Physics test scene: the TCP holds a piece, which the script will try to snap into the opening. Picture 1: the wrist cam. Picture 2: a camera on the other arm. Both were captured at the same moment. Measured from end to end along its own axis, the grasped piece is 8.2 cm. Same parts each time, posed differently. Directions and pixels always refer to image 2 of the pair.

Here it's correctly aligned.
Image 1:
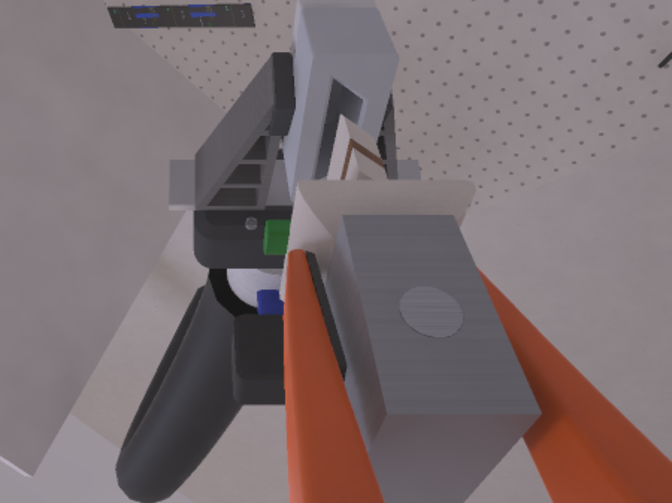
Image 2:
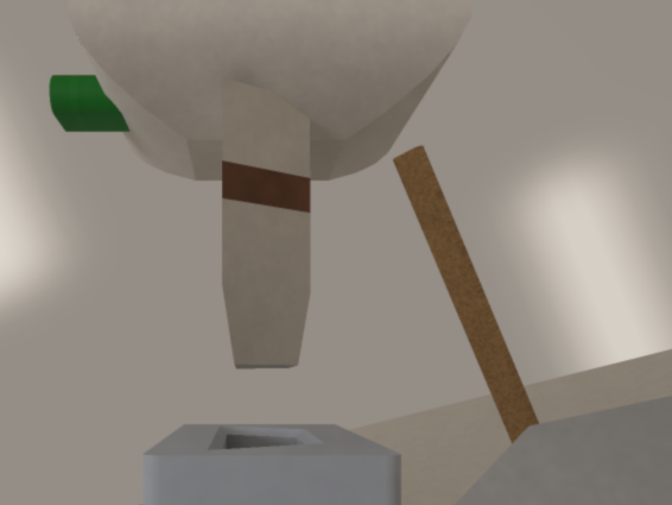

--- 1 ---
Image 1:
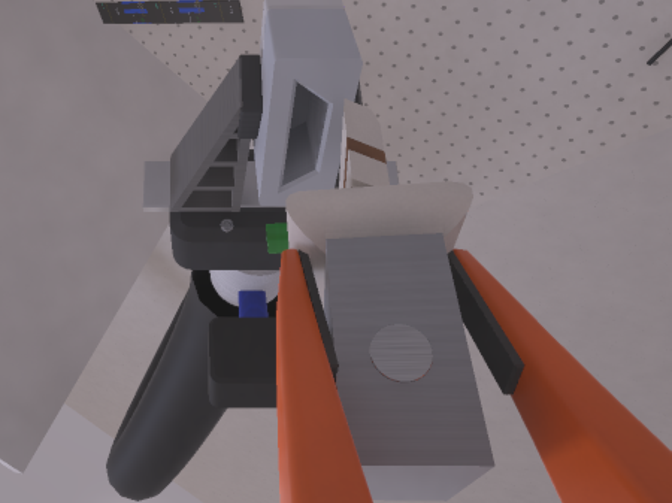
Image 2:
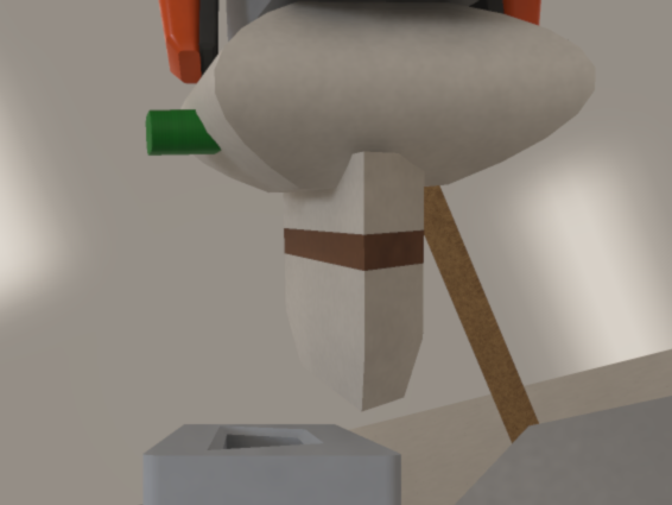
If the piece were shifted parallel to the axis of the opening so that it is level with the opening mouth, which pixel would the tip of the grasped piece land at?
(353, 431)
